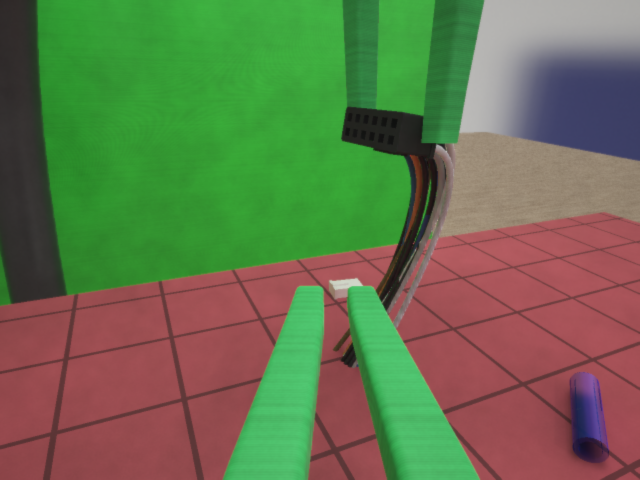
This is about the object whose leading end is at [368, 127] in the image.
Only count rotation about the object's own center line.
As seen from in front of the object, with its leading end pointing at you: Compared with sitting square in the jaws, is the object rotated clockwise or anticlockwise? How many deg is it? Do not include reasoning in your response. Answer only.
6 degrees clockwise
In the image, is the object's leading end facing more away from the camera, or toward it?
Toward
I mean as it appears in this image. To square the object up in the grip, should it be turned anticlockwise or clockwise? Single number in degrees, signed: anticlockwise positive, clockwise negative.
6
